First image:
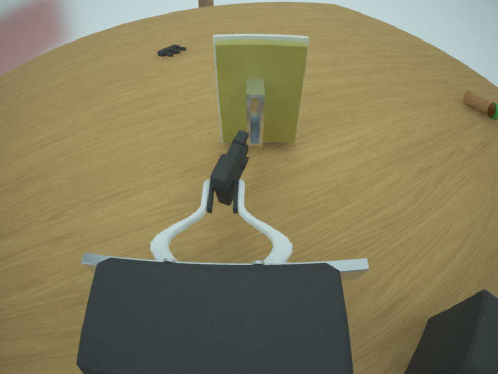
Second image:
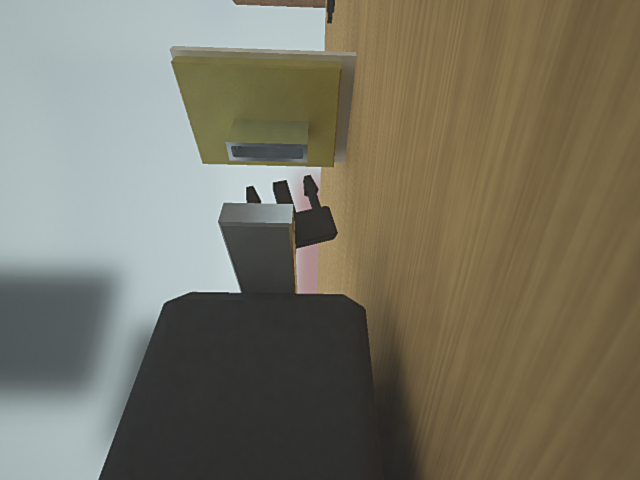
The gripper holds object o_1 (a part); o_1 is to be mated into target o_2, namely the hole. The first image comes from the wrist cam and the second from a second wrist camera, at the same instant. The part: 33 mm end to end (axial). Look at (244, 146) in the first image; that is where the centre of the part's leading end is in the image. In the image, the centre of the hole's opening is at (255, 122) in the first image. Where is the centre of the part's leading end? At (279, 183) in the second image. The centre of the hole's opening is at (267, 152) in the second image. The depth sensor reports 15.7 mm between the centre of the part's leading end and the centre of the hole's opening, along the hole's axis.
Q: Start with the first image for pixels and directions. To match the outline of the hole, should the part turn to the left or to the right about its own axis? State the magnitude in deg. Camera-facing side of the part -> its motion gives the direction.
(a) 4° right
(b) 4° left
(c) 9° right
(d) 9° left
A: b
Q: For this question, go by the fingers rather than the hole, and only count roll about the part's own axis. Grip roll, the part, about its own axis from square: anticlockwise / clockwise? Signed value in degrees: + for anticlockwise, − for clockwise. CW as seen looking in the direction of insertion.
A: 0
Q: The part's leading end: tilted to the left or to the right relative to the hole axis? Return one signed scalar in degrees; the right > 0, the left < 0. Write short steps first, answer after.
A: Leading end at (244, 146)
30 mm back along its center line: (222, 189)
If it were straight, that would be at (243, 183)
The difference has a component of 22.0 px to the left
At about 1.85 px/mm, that's 22.0 / 1.85 = 11.9 mm
Its back end leans asin(11.9 / 30) = 23° that way, so its leading end points to the right
Final answer: 23
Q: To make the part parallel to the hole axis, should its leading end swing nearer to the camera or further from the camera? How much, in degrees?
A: 19° further
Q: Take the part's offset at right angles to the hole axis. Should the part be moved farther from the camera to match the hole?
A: No
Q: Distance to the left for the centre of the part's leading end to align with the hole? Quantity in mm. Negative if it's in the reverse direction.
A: -6.7
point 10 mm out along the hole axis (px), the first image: (255, 131)
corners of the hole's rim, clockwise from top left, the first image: (250, 97), (261, 97), (259, 143), (250, 143)
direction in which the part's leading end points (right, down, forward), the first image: [0.39, -0.86, 0.33]
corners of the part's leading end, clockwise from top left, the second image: (246, 186), (311, 174), (309, 180), (246, 192)
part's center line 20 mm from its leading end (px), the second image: (290, 220)
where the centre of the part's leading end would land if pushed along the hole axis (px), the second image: (281, 164)
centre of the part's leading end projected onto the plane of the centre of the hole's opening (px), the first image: (244, 130)
